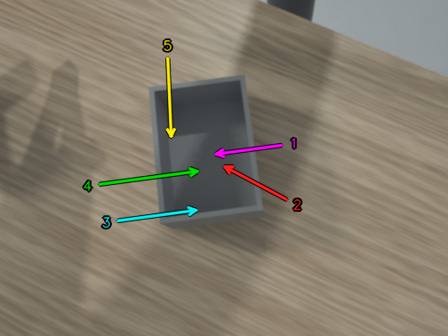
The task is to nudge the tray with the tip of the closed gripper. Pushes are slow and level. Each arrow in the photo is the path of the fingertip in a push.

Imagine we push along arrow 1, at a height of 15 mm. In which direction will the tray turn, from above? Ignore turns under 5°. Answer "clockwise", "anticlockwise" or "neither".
neither
